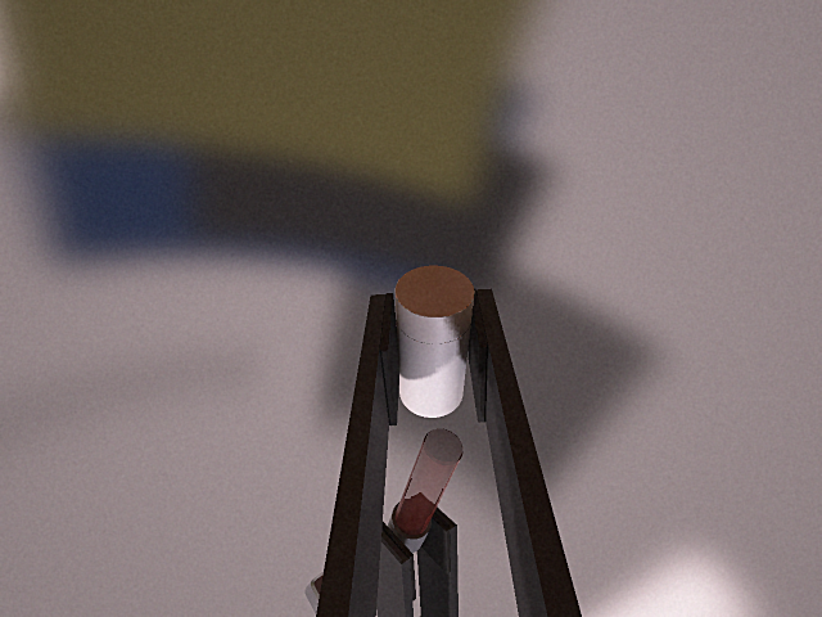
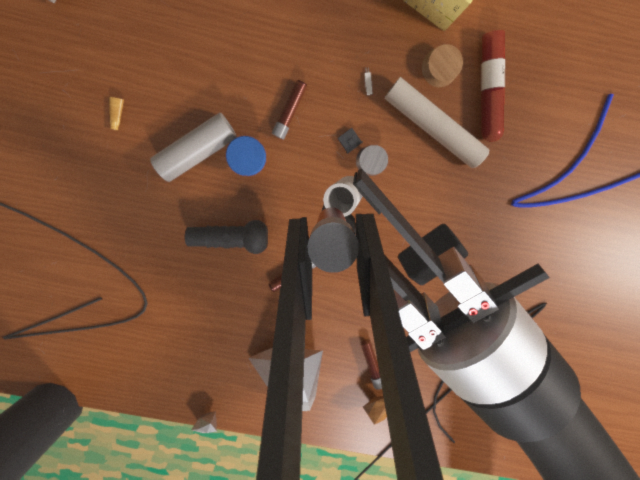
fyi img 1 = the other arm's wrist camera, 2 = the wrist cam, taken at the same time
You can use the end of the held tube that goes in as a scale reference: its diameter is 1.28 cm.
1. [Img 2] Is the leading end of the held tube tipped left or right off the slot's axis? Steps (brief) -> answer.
Leading end at (331, 220)
50 mm back along its center line: (332, 239)
If it were straight, that would be at (304, 253)
The difference has a component of 27.1 px right
At about 2.89 px/mm, that's 27.1 / 2.89 = 9.4 mm
Its back end leans asin(9.4 / 50) = 11° that way, so its leading end points left
Final answer: left
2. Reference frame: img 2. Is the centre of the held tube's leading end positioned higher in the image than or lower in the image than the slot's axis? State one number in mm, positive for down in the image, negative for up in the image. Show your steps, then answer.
Leading end at (331, 220), slot at (340, 200)
Gap along the axis ≈ 22.1 mm
Pushed straight in, it lands at (338, 211)
Its miss has a component of 10.9 px down in the image
Scale that way ≈ 1.86 px/mm
Offset = 10.9 / 1.86 = 5.9 mm
Final answer: 5.9
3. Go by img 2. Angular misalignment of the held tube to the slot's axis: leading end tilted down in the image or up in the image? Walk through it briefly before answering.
Leading end at (331, 220)
50 mm back along its center line: (332, 239)
If it were straight, that would be at (304, 253)
The difference has a component of 14.1 px up in the image
At about 2.81 px/mm, that's 14.1 / 2.81 = 5.0 mm
Its back end leans asin(5.0 / 50) = 6° that way, so its leading end points down in the image
Final answer: down
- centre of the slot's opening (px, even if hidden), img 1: (431, 390)
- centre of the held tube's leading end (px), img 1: (444, 444)
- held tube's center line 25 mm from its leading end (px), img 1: (426, 485)
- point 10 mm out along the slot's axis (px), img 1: (430, 410)
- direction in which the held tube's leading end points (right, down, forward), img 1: [0.20, -0.75, -0.64]
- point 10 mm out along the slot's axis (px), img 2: (337, 203)
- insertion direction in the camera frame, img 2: [0.21, -0.27, 0.94]
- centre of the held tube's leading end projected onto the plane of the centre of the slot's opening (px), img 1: (447, 402)
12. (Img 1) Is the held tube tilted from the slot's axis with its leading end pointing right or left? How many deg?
12° right
